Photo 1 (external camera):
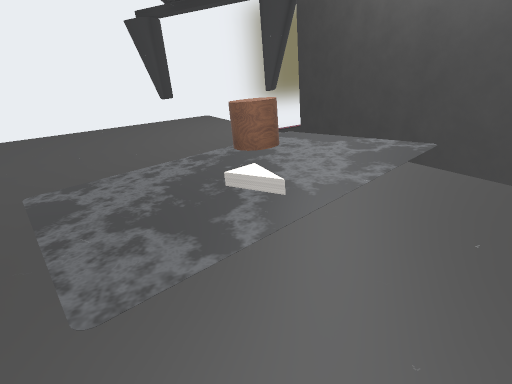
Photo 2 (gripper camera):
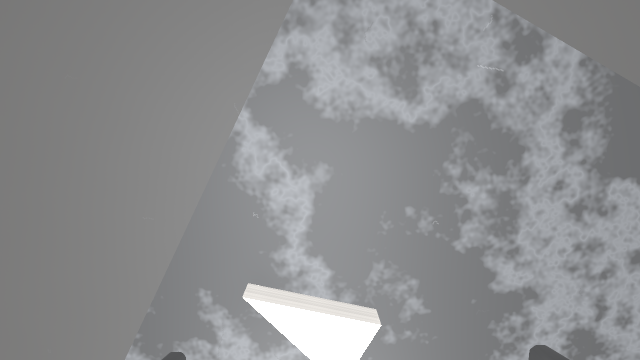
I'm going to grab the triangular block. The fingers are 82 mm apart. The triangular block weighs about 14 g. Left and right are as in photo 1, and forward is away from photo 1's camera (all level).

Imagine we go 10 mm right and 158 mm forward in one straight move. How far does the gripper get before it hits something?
All the way
